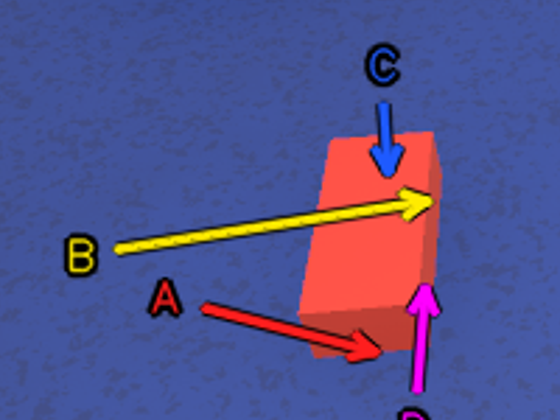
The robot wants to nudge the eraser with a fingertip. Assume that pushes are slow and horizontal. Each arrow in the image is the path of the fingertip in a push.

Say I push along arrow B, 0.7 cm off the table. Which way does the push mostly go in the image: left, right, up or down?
right

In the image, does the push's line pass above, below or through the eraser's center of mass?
Above it

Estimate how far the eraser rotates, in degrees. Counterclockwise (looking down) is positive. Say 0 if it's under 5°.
-47
